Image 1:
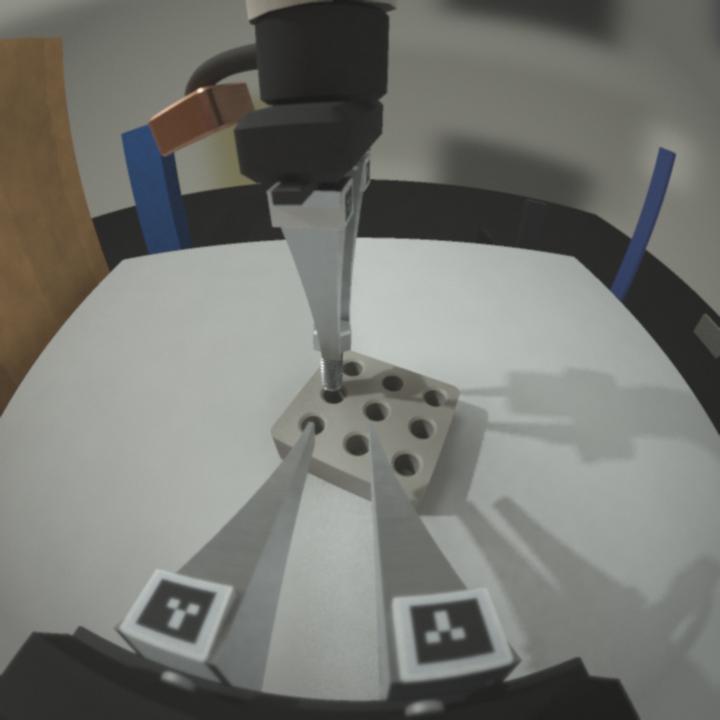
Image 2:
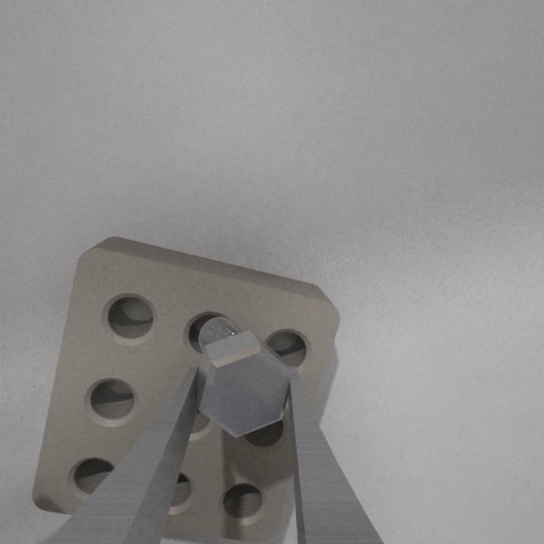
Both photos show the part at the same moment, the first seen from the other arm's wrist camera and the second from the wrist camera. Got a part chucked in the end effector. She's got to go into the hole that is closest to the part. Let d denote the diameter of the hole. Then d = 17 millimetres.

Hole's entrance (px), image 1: (334, 393)
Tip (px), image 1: (332, 384)
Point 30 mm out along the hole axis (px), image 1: (332, 365)
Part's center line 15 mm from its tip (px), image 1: (332, 368)
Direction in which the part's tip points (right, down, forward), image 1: [-0.05, 0.83, 0.56]
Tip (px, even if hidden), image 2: (219, 336)
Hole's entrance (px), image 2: (210, 337)
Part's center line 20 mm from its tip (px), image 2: (229, 355)
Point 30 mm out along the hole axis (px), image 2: (207, 368)
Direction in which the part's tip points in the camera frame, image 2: [-0.27, -0.20, 0.94]
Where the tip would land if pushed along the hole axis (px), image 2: (219, 331)
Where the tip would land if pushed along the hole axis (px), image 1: (332, 389)

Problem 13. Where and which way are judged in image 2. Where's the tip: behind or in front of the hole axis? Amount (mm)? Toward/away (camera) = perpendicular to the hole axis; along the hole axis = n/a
2.5 mm in front

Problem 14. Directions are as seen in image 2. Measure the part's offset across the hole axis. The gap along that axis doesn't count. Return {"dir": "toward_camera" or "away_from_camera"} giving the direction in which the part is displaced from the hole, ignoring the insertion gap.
{"dir": "toward_camera"}

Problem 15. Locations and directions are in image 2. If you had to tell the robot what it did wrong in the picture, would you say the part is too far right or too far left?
I'd say it's too far right.

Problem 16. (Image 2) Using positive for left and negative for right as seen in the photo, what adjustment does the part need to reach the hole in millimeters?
+3.5 mm

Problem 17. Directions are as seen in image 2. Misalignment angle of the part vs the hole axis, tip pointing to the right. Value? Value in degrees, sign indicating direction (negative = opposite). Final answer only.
-10

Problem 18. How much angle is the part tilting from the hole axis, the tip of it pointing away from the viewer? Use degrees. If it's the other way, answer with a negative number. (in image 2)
1

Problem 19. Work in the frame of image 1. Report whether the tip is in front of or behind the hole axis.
Behind

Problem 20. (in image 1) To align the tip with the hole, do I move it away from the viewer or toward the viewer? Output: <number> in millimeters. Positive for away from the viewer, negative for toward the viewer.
-4.1

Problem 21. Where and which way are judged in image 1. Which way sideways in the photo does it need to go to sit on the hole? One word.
right
